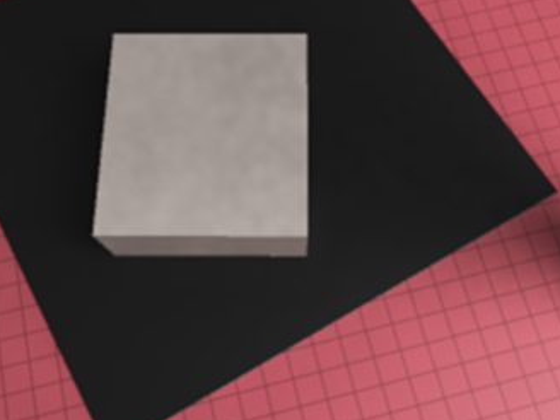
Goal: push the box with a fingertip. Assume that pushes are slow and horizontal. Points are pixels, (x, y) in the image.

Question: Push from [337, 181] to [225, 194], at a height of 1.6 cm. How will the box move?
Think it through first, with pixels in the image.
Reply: In the image, it goes mostly left.
The center of mass is at [210, 145].
The push's line passes below the center of mass.
Pushing left, below the center of mass, turns it clockwise.
Answer: It slides, and turns clockwise by about 30° (seen from above).
